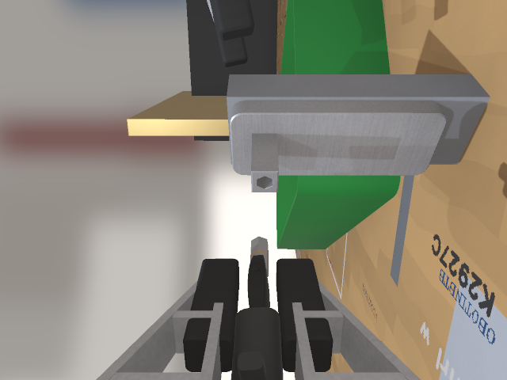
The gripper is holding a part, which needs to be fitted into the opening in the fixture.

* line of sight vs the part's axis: 41 degrees
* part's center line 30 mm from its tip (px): (258, 351)
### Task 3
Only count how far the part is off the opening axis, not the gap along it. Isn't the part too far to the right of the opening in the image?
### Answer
No
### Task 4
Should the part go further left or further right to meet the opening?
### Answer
right
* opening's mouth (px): (264, 182)
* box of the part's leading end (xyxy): [251, 236, 268, 249]
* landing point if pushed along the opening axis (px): (259, 175)
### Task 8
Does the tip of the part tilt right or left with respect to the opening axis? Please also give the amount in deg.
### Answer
0 degrees
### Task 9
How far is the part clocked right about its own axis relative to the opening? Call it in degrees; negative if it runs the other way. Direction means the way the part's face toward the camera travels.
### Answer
-7
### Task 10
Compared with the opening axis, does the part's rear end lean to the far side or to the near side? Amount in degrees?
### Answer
near side, 12 degrees
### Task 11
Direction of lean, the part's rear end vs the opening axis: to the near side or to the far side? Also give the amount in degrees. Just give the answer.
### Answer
near side, 12 degrees
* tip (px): (259, 242)
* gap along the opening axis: 25 mm
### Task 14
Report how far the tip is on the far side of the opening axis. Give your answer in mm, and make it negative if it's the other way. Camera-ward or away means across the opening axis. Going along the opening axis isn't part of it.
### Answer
-3
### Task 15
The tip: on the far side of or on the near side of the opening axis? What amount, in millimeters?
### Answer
near side, 3 mm
